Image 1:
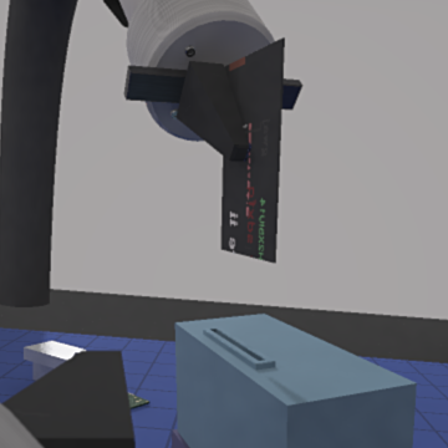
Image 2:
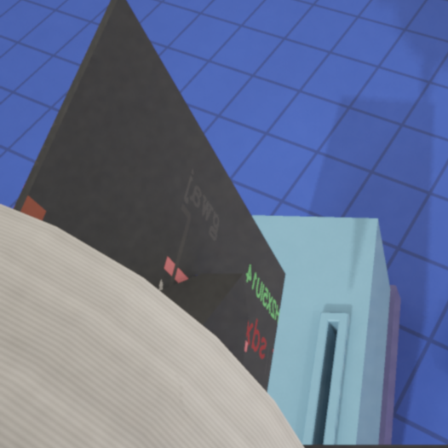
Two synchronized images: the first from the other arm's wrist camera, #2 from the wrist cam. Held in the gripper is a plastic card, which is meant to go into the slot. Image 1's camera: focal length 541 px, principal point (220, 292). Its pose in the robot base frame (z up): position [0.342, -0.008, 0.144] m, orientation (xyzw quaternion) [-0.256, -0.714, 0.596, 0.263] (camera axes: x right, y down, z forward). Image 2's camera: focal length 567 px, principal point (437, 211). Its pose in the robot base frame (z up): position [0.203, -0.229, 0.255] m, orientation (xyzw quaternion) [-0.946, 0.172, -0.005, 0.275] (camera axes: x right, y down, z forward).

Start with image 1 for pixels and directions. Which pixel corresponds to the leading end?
(245, 255)
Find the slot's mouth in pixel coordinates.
(235, 342)
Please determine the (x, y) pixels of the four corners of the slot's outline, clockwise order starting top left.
(210, 329), (216, 328), (266, 359), (259, 360)
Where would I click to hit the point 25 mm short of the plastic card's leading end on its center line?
(247, 199)
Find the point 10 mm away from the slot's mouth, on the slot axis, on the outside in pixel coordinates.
(235, 321)
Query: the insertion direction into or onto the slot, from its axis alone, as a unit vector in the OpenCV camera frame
[0.01, 0.98, 0.18]
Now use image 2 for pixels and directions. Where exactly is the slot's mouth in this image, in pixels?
(321, 411)
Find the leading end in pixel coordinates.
(267, 378)
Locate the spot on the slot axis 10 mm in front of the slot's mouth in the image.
(315, 403)
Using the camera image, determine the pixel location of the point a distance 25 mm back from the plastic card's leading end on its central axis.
(232, 342)
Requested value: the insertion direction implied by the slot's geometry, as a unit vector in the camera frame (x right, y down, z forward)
[0.00, 0.52, 0.85]
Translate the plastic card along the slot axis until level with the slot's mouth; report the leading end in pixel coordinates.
(302, 415)
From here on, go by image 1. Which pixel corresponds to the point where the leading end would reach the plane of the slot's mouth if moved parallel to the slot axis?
(245, 340)
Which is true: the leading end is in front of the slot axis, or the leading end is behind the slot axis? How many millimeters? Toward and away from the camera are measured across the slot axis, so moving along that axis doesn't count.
Behind, 3.3 mm
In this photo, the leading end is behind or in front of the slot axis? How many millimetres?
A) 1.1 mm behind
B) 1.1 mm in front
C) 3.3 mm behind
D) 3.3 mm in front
C
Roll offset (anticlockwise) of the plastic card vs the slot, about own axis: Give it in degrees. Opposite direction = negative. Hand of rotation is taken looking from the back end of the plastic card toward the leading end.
2
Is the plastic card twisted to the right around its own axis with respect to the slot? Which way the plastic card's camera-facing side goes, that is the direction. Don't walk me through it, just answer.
Yes
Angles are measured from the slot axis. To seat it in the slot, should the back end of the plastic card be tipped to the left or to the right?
left
